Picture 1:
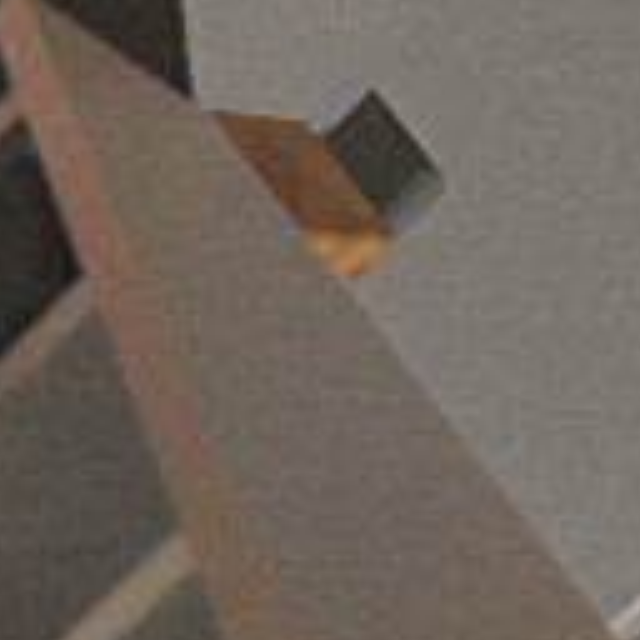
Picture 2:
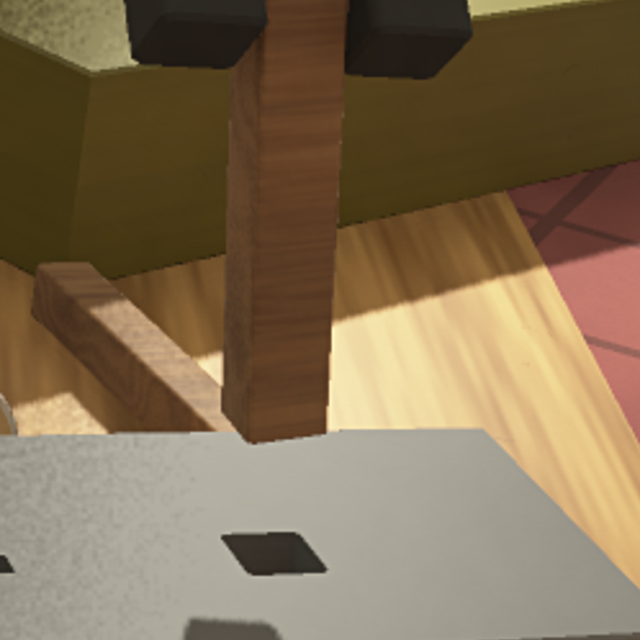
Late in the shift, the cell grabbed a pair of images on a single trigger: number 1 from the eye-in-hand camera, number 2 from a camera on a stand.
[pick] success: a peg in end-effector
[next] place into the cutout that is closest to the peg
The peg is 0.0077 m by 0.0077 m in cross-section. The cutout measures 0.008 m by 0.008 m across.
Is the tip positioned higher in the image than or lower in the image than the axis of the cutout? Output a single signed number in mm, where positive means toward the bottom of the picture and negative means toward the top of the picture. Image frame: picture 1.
2.2
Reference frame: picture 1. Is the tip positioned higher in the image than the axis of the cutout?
no
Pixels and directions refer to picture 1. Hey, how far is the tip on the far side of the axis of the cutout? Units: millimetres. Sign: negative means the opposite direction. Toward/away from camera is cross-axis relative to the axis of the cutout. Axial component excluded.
-2.5
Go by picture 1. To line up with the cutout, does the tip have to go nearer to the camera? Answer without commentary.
no
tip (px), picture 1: (289,227)
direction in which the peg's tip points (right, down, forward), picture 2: [-0.07, 0.89, 0.45]
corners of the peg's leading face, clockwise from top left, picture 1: (184,217), (298,113), (396,237), (279,341)
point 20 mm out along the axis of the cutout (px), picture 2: (309,352)
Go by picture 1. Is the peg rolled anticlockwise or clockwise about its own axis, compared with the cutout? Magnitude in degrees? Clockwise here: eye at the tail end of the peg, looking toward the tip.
clockwise, 0.5 degrees
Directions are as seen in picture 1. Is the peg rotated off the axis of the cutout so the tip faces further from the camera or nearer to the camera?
further
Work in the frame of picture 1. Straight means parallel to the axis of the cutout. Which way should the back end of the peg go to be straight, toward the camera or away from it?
Away from the camera, by 6.3°.
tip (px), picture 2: (273,421)
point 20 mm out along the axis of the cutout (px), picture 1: (154,194)
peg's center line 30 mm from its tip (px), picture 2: (286,104)
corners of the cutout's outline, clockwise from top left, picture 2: (218,534), (298,531), (330,572), (248,576)
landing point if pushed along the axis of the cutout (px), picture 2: (253,537)
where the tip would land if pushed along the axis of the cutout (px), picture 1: (399,214)
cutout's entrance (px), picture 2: (274,553)
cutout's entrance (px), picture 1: (350,176)
